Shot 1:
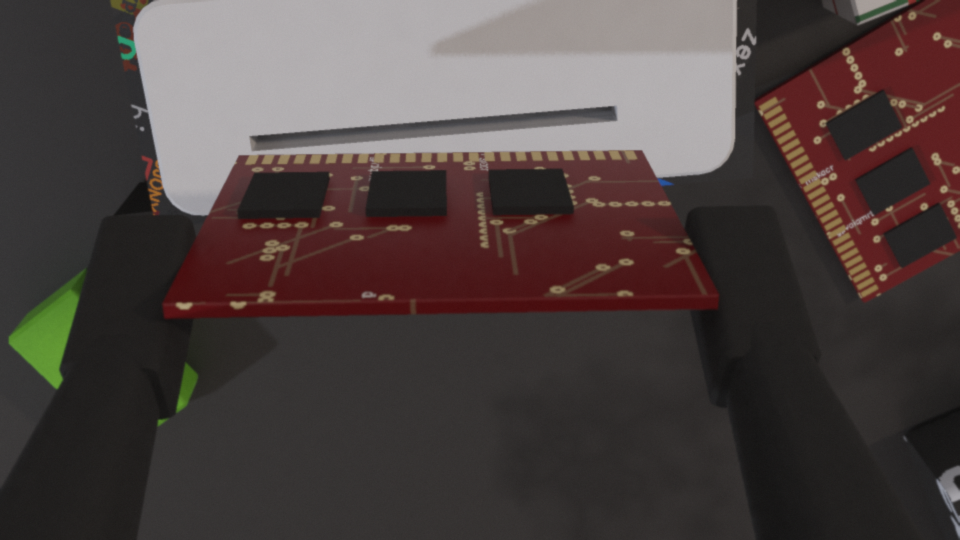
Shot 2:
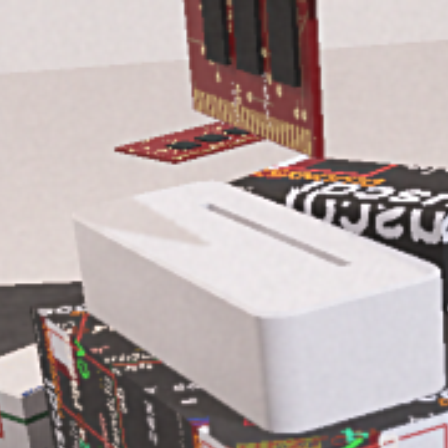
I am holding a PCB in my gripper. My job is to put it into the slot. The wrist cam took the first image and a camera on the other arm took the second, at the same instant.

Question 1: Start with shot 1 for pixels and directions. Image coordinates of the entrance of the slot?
[433, 128]

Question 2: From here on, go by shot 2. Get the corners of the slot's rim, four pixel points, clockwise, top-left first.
[197, 205], [208, 202], [353, 263], [340, 266]

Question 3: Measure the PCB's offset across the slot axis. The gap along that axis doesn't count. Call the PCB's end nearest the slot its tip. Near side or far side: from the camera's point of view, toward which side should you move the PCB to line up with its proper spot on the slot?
Near side

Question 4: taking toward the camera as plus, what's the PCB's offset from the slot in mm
-1 mm

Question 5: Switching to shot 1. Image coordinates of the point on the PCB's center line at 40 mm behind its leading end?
[442, 290]

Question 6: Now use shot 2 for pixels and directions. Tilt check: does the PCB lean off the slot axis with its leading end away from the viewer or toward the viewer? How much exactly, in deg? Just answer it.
toward, 0.5°

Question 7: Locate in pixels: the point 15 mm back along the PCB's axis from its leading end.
[246, 35]

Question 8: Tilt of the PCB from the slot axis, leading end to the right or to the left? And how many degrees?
left, 1.3°

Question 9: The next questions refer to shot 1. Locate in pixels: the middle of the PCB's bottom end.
[441, 157]

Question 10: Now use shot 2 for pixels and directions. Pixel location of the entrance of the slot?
[269, 232]

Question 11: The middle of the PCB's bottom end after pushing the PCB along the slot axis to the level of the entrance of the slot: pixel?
[263, 231]

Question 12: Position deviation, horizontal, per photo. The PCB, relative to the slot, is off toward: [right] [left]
Left

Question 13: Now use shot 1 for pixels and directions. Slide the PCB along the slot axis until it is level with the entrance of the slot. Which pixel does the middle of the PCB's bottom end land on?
[441, 124]

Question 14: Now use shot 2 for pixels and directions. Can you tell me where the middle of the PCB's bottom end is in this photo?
[253, 132]

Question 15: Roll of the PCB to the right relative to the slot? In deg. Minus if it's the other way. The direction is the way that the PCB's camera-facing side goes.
-4.2

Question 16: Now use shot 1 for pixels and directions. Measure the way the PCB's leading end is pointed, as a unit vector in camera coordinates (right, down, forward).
[-0.03, -0.41, 0.91]

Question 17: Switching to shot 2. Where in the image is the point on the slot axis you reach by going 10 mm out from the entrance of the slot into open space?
[263, 171]

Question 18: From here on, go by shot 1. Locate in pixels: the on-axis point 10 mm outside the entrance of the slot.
[433, 148]

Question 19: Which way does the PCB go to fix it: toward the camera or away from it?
Away from the camera, 1 mm.

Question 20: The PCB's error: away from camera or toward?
Toward the camera.
